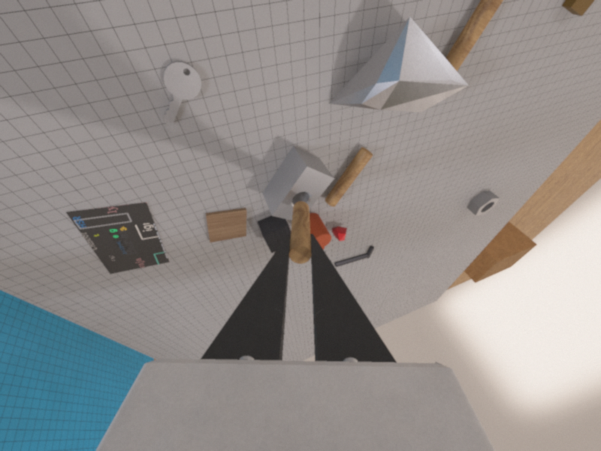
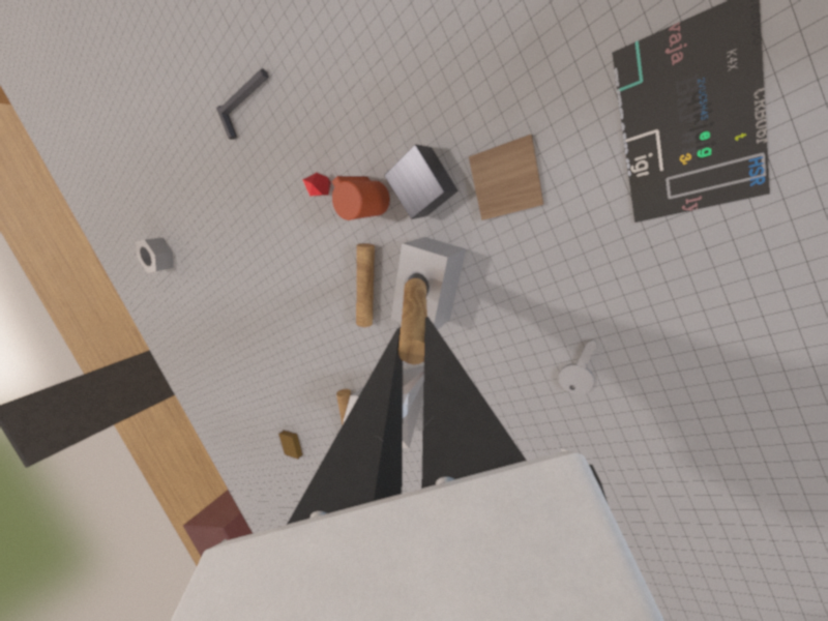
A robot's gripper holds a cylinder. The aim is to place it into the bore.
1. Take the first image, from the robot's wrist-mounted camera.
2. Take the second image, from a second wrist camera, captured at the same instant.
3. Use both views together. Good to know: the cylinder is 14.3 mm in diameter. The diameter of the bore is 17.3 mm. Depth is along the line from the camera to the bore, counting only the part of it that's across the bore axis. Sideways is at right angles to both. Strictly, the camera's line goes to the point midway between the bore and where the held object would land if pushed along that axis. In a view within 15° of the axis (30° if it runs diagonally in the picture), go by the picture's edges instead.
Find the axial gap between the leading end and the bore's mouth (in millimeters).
10.4

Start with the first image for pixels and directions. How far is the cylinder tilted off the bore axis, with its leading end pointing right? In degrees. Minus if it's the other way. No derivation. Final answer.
+12

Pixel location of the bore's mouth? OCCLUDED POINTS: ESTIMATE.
(301, 200)

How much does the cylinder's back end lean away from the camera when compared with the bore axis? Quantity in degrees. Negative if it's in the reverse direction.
-27

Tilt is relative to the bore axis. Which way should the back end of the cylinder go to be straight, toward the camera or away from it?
Away from the camera, by 27°.

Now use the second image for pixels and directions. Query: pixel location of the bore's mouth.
(417, 285)

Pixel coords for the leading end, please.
(415, 288)

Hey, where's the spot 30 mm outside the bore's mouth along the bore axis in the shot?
(393, 298)

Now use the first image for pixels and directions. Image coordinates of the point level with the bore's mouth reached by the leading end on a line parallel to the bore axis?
(296, 200)

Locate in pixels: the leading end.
(301, 208)

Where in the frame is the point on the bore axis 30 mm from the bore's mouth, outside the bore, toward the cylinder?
(314, 223)

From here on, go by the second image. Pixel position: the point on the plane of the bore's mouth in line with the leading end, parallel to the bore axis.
(422, 284)

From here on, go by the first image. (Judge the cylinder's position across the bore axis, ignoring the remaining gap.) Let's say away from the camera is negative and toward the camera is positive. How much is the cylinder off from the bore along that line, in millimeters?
+1.9 mm

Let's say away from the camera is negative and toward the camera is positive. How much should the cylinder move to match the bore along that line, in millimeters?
-1.9 mm

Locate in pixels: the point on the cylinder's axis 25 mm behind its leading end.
(300, 222)
